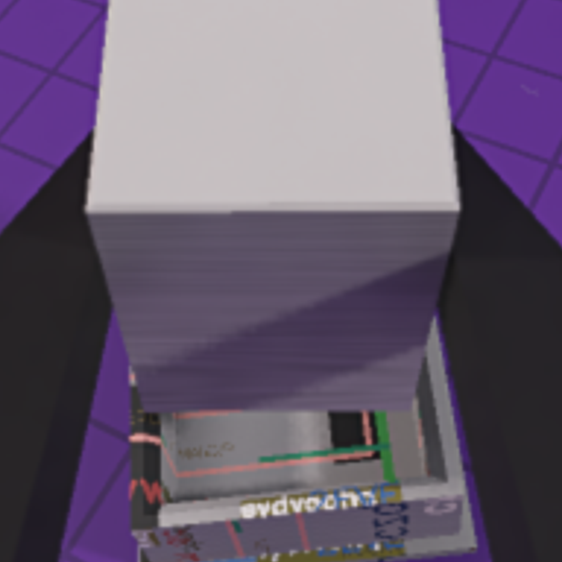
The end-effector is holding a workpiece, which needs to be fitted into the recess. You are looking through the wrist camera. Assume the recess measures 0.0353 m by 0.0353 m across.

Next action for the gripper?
Swing the workpiece's top 5 deg to the left and 3 deg away from the viewer, pivoting on its bottom. Roll it 4 deg anticlockwise, as seen from its top. Then slide it straight in.

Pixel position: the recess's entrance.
[283, 361]

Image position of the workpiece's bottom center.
[277, 294]

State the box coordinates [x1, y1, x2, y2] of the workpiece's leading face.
[149, 193, 405, 409]

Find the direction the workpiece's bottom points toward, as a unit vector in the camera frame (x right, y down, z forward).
[0.01, 0.55, 0.83]

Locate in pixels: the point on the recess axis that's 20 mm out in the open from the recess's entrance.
[267, 288]

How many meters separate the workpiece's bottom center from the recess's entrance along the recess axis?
0.0160 m

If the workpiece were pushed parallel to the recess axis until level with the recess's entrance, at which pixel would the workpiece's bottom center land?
[288, 352]
